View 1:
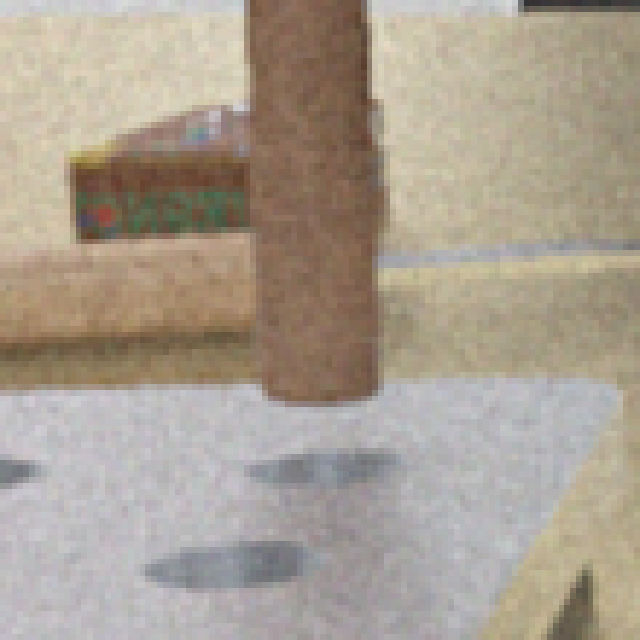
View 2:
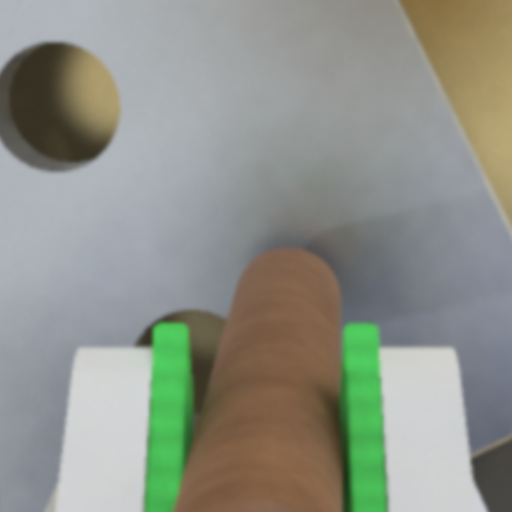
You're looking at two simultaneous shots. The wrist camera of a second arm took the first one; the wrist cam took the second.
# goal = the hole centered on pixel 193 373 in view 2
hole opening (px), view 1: [328, 467]
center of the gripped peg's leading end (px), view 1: [320, 396]
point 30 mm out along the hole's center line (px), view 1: [295, 21]
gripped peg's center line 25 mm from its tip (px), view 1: [308, 41]
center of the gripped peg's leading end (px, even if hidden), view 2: [287, 297]
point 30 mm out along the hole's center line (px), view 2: [139, 491]
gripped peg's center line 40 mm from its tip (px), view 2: [265, 467]
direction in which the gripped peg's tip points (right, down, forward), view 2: [0.04, -0.14, 0.99]
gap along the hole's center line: 2.7 mm
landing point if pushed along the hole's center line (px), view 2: [289, 291]
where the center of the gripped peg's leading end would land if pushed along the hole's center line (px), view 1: [323, 434]
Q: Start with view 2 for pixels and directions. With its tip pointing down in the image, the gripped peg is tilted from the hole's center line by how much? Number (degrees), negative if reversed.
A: -1.7
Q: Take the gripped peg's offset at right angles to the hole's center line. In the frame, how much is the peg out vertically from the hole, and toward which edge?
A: 7.2 mm, toward the top edge
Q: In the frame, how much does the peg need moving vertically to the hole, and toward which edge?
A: 7.2 mm, toward the bottom edge
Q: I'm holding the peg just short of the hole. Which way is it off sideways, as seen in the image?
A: Right.
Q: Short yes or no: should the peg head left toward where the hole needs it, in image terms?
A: Yes
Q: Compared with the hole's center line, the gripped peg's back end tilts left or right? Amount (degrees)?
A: right, 1.4 degrees
